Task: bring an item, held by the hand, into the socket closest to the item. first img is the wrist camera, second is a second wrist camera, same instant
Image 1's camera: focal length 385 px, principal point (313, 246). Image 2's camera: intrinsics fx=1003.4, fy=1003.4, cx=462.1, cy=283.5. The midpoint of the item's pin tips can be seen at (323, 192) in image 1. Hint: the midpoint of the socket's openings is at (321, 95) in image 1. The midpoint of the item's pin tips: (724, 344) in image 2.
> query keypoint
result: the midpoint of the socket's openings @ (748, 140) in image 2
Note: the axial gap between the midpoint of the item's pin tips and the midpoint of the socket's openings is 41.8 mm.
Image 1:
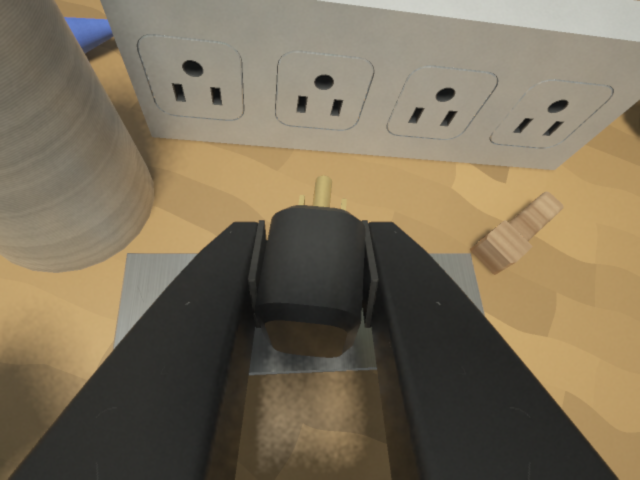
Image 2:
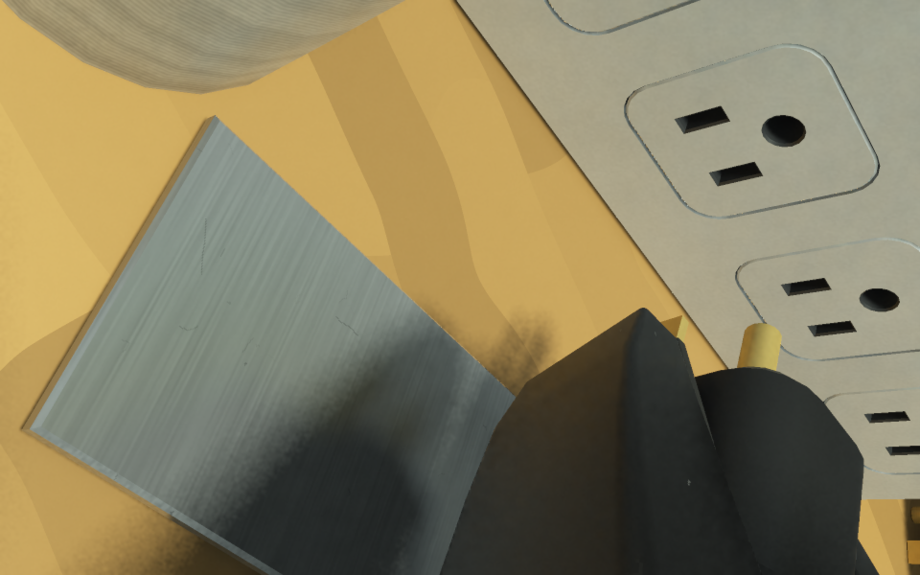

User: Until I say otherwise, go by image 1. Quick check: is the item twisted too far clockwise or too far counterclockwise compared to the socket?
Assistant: counterclockwise

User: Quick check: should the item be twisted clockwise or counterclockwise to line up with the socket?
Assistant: clockwise

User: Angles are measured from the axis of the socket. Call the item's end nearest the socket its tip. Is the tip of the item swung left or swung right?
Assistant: It's swung right.

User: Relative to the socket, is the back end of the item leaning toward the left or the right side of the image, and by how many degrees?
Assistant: Toward the left side, 6 degrees

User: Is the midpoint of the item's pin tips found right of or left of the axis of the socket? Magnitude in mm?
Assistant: 0.3 mm right

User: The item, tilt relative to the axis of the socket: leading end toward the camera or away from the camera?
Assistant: away

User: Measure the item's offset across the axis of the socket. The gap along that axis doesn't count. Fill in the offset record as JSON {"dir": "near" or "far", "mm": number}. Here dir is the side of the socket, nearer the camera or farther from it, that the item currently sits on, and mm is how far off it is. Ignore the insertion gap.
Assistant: {"dir": "near", "mm": 3.8}

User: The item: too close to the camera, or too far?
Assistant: Too close
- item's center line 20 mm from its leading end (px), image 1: (316, 251)
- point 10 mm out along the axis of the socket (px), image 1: (321, 117)
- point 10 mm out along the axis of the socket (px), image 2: (738, 184)
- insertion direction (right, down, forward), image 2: [0.32, -0.76, 0.56]
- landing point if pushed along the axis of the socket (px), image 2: (770, 133)
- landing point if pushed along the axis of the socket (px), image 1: (322, 87)

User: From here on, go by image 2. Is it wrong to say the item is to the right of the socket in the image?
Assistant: No

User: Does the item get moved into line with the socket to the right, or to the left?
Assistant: left
